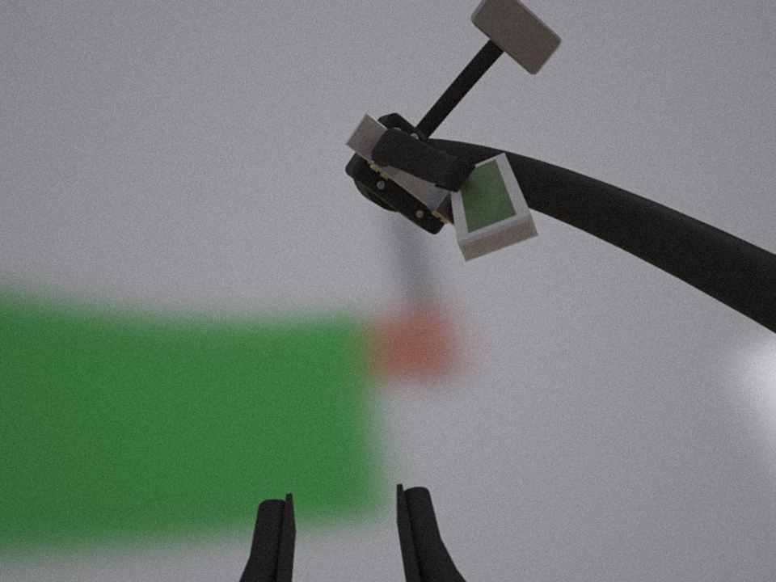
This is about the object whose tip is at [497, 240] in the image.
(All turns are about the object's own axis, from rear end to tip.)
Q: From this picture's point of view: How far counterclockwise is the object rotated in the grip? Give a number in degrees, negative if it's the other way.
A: -27
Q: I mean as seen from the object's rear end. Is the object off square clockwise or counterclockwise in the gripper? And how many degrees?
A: 27 degrees counterclockwise
